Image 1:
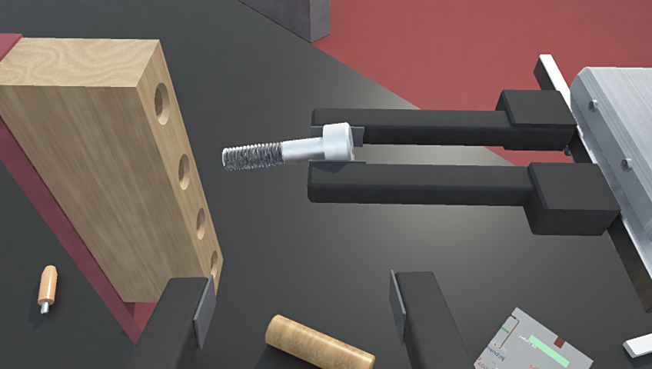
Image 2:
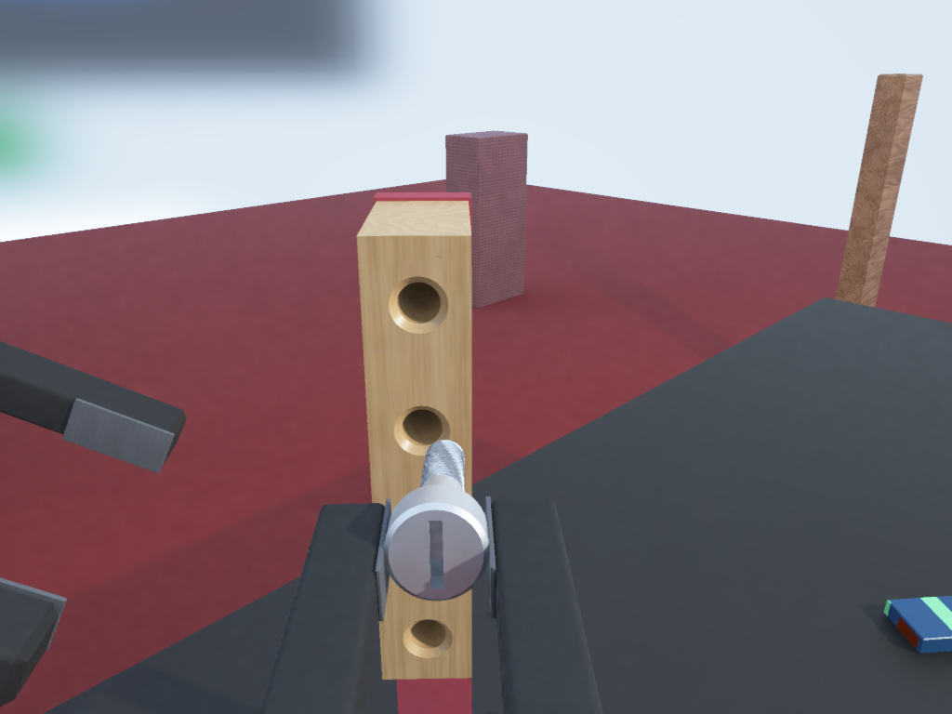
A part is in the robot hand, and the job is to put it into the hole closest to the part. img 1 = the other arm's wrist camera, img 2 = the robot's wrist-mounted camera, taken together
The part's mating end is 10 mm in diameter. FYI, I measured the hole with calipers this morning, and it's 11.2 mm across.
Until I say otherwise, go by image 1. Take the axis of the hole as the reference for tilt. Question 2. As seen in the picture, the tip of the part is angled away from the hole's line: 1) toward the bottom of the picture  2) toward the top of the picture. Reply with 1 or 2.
1
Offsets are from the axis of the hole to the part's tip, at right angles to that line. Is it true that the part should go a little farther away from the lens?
No
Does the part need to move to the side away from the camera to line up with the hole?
No
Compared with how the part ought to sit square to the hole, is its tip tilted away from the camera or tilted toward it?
Away from the camera
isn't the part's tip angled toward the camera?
no
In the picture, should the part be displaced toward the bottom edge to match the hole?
Yes
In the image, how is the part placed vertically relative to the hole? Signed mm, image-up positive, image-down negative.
+5.4 mm
